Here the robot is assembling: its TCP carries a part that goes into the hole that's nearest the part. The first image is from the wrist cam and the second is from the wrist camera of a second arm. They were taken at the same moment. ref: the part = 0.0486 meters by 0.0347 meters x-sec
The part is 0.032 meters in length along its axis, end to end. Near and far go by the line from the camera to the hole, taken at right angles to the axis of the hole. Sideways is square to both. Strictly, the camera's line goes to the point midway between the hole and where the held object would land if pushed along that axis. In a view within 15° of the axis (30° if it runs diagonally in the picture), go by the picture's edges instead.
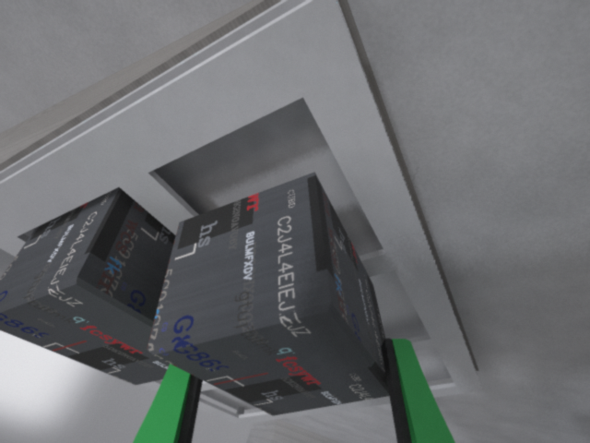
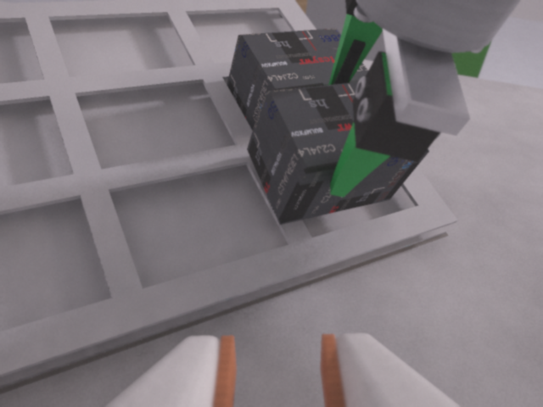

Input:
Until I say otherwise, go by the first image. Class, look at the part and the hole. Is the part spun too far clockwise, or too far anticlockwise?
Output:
clockwise

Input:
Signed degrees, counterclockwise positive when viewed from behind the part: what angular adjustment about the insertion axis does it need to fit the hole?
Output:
+3.4

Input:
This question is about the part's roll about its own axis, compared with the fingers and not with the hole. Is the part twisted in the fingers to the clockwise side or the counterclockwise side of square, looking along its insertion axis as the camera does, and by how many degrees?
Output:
the counterclockwise side, 25.8 degrees

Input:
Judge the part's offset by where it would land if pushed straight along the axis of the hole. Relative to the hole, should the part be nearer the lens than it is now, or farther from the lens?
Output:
Nearer

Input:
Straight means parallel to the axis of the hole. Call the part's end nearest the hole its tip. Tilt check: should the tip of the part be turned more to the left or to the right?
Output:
right

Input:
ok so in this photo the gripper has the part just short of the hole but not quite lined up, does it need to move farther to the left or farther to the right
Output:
farther to the left

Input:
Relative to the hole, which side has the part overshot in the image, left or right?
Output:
Right

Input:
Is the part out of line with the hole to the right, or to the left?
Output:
right
